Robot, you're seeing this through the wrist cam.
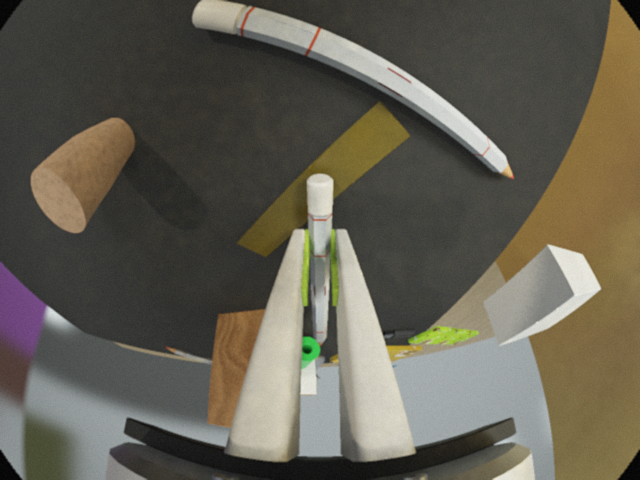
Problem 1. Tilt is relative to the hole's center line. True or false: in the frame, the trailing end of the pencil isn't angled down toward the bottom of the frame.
True
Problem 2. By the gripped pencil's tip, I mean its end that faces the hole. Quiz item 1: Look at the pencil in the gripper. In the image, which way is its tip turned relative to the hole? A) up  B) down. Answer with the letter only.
B
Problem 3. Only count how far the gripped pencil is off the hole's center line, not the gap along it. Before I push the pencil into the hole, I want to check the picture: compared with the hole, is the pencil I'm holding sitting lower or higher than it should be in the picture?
lower
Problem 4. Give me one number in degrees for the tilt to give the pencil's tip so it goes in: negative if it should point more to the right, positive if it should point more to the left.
+14°
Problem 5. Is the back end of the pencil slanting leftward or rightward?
It slants leftward.
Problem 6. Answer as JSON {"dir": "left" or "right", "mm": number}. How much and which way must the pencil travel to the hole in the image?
{"dir": "left", "mm": 2.7}
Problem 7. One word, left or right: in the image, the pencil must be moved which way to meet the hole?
left
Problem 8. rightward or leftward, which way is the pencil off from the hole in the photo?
rightward
